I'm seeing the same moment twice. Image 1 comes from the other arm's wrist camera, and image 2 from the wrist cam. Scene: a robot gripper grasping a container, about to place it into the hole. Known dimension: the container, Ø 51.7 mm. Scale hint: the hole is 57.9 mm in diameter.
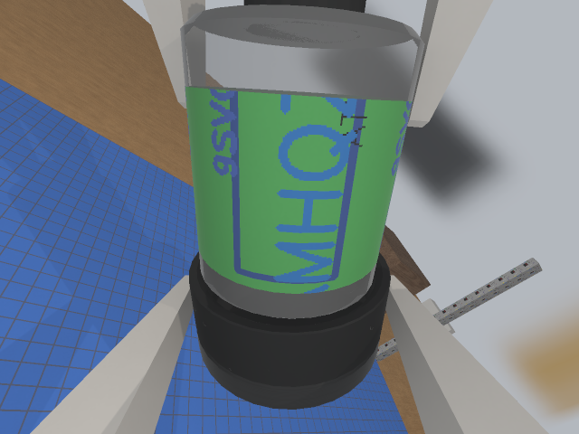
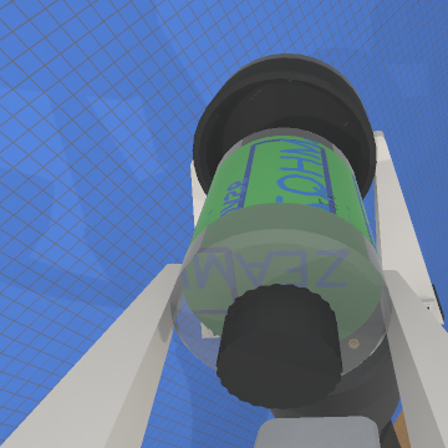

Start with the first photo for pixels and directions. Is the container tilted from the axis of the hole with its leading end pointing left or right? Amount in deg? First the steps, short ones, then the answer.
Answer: Leading end at (287, 261)
50 mm back along its center line: (299, 85)
If it were straight, that would be at (289, 84)
The difference has a component of 9.5 px right
At about 4.18 px/mm, that's 9.5 / 4.18 = 2.3 mm
Its rear end leans asin(2.3 / 50) = 3° that way, so its leading end points left
Answer: 3° left

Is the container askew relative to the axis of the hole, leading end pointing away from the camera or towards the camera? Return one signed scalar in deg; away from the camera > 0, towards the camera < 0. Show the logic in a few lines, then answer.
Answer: If it were straight, the container would be seen about 57° from end-on
It's seen about 57° from end-on
Its rear end leans 57 - 57 = 0°
Answer: 0

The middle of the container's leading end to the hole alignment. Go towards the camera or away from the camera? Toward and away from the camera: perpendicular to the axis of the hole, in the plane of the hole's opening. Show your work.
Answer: The first photo: leading end at (287, 261), hole at (289, 258)
The second photo: leading end at (284, 192), hole at (283, 164)
Let g be the gap along the axis, d the offset away from the first photo's camera, and s the offset to the right in the first photo
s ≈ -0.8 mm
In the first photo it looks -1.0 mm out along the axis: 0.85 g + 0.53 d = -1.0
In the second photo it looks 10.1 mm out along the axis: 0.45 g - 0.86 d - 0.26 s = 10.1
Solving: g = 4.5 mm, d = -9.1 mm
Answer: away
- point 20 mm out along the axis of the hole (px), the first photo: (290, 205)
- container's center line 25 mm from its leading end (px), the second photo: (283, 233)
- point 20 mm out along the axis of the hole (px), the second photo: (279, 191)
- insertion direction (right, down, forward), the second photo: [0.06, -0.49, 0.87]
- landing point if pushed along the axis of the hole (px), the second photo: (285, 186)
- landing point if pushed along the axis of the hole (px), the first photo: (287, 274)
